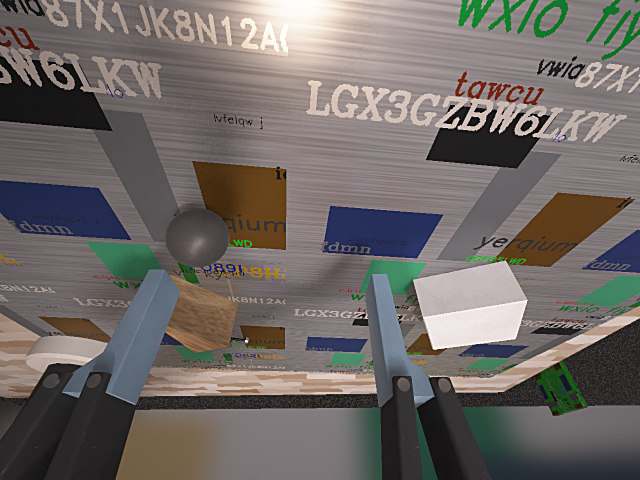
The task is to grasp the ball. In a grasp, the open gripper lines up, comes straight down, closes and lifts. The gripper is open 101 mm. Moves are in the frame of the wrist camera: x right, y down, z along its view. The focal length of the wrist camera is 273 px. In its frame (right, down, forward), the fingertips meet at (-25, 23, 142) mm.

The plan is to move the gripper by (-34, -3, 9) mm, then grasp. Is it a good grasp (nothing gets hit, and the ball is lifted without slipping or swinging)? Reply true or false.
false
